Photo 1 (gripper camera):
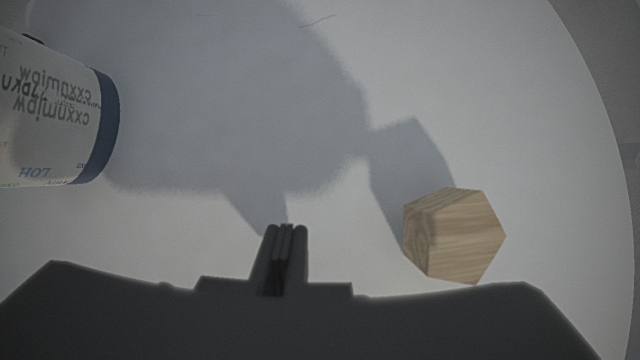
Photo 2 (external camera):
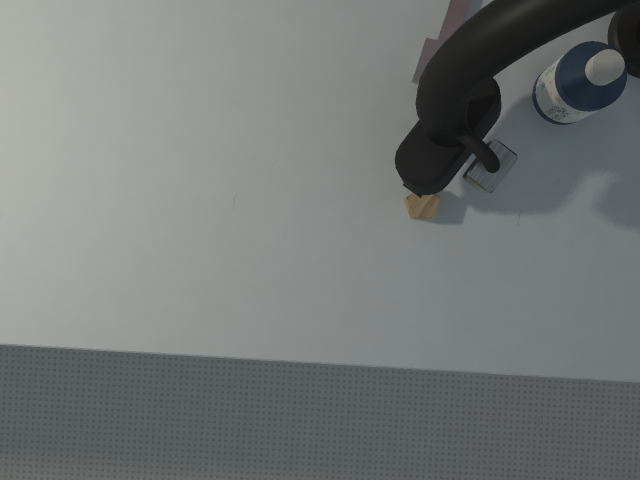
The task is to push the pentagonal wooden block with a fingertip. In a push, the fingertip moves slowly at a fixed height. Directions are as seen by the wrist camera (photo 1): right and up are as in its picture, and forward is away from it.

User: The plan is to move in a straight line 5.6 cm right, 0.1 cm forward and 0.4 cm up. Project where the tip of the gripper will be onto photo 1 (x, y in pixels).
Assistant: (439, 234)

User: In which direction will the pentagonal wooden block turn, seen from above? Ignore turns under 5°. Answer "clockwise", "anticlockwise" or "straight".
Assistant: straight

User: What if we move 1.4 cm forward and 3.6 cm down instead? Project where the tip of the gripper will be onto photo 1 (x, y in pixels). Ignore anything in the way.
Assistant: (295, 320)

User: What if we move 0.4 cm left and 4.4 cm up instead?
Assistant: (277, 124)

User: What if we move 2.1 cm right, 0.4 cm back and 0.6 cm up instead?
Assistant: (348, 235)

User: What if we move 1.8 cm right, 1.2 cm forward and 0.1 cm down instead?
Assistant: (338, 245)
